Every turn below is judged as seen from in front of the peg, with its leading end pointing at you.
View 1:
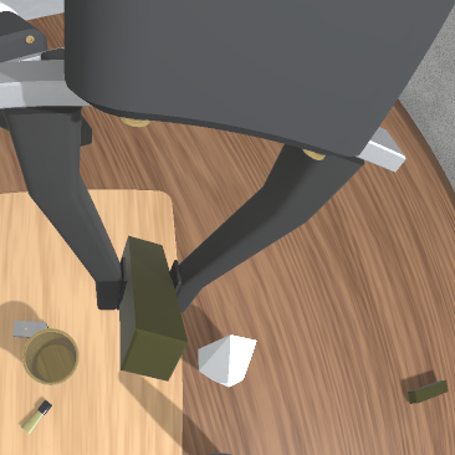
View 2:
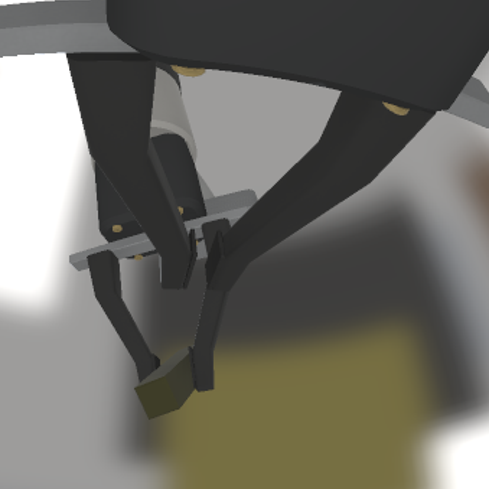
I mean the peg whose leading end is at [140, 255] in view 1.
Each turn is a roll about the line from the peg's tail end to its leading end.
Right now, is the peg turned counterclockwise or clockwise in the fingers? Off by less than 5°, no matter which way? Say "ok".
counterclockwise
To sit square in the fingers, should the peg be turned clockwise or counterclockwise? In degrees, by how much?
clockwise, 11°
